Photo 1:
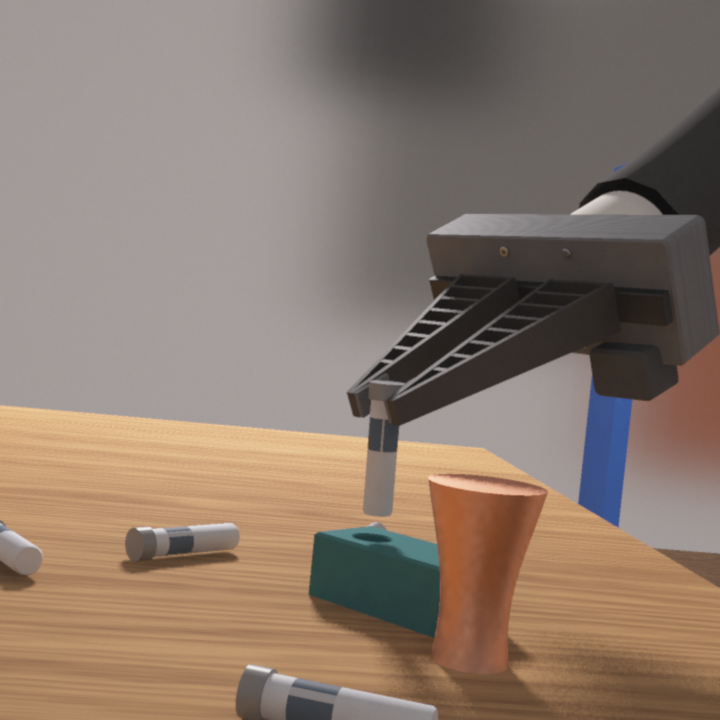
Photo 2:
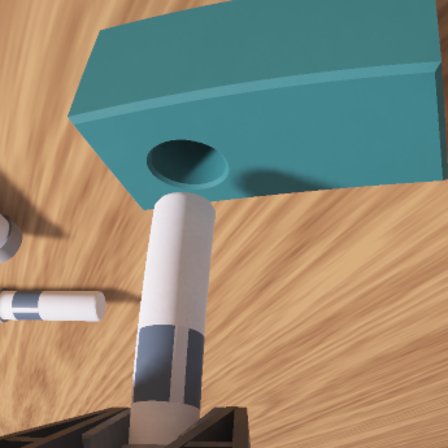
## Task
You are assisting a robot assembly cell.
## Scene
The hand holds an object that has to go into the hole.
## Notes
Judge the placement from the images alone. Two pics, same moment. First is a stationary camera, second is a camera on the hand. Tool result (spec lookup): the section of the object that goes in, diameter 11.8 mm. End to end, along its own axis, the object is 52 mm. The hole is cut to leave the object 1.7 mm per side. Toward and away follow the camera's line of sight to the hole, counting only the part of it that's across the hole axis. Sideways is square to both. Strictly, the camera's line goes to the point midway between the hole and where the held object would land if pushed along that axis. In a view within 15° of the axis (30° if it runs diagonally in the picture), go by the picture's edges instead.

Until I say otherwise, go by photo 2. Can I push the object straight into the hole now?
Yes. It's lined up and straight, so slide it straight in.
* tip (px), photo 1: (377, 513)
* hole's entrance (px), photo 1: (372, 537)
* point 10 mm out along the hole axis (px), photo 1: (374, 512)
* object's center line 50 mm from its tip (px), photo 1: (387, 388)
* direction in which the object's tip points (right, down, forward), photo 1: [-0.08, 0.99, 0.07]
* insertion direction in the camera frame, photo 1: [-0.10, 0.99, 0.04]
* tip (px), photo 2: (185, 206)
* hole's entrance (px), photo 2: (187, 165)
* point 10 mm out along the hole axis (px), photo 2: (179, 208)
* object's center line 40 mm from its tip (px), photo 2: (165, 418)
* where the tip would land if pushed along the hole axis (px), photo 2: (193, 164)
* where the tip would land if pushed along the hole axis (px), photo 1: (374, 538)

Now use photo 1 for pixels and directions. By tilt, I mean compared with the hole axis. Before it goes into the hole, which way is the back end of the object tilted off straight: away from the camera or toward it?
The back end is tilted 2° toward the camera.

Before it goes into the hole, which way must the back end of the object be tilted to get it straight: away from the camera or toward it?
The back end must be tilted 2° away from the camera.
